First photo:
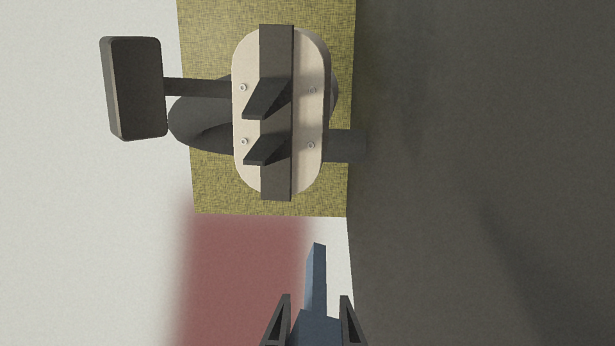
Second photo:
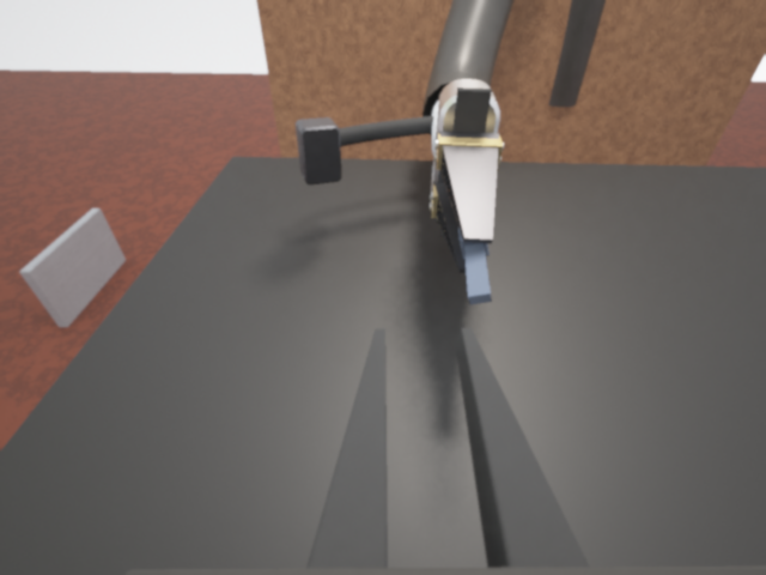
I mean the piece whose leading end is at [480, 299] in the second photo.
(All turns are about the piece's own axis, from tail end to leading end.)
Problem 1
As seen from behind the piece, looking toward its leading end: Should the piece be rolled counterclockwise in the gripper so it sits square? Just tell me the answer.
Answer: Yes

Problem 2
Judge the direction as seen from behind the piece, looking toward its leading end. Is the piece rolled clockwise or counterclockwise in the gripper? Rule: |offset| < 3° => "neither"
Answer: Clockwise

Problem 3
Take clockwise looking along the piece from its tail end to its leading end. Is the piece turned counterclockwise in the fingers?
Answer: No

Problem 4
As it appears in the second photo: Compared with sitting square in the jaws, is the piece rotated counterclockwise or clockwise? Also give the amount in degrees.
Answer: Counterclockwise, 17°
